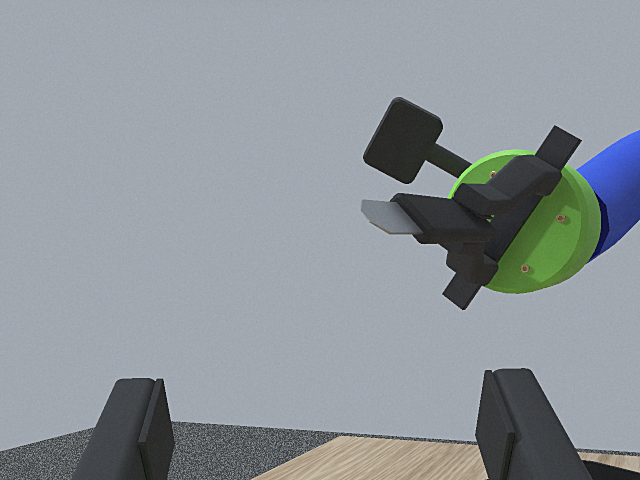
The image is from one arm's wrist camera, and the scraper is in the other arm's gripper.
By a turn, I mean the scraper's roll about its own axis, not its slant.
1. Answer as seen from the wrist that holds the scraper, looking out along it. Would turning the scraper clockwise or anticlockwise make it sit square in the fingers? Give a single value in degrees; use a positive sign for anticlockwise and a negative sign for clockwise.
-12
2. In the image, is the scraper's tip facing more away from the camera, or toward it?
toward
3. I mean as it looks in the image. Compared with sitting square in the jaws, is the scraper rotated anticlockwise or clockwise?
clockwise
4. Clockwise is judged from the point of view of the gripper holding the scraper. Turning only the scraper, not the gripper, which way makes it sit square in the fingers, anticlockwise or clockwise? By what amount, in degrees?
12 deg clockwise
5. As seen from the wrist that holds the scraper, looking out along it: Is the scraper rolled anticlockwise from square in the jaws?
yes
